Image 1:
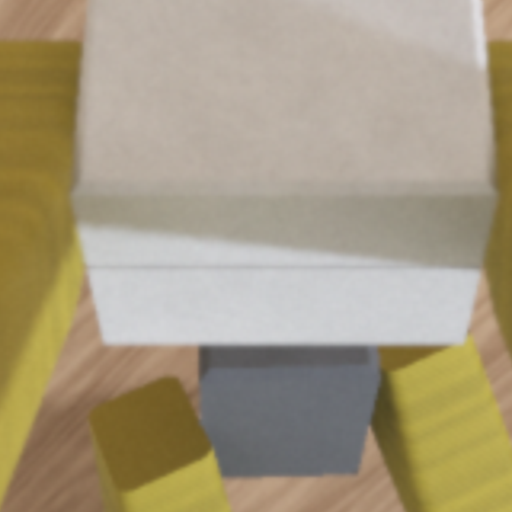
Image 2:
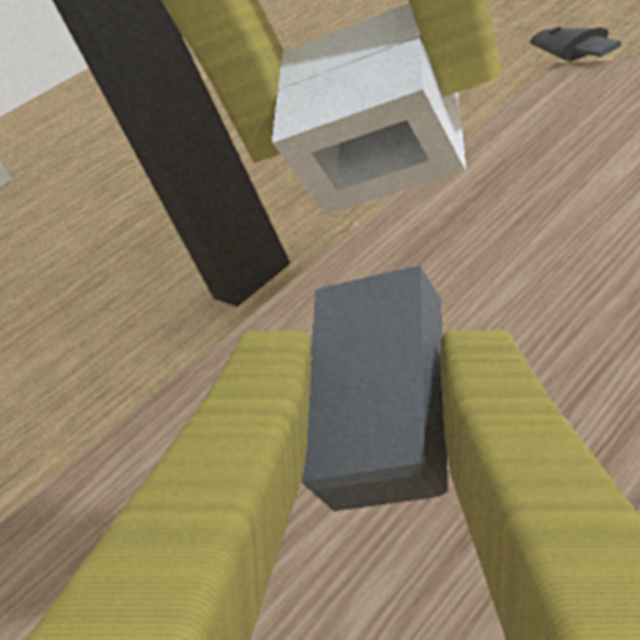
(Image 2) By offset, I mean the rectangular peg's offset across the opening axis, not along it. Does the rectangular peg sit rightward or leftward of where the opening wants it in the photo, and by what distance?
Rightward, 1.2 mm
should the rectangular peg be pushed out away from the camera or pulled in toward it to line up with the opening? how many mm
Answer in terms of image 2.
pulled in toward the camera, 1.7 mm
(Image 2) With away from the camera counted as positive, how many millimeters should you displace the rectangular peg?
-1.7 mm
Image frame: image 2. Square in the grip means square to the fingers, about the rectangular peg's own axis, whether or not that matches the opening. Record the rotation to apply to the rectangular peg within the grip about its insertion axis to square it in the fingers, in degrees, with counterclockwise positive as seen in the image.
-22°
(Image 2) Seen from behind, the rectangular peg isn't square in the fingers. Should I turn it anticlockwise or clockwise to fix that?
clockwise
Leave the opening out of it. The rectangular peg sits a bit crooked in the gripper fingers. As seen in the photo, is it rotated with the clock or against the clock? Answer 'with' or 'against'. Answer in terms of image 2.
against
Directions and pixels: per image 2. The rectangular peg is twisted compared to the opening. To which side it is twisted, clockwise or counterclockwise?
Clockwise
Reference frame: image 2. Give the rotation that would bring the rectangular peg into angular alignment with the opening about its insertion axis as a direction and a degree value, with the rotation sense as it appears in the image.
anticlockwise 2 deg
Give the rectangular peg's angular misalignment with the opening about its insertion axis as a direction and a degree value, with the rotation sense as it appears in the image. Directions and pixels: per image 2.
clockwise 2 deg
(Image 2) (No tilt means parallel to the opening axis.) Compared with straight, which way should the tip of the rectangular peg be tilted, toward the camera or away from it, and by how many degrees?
Away from the camera, 2°
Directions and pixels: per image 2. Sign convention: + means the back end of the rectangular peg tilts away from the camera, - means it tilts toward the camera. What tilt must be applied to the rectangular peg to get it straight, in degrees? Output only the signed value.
-2
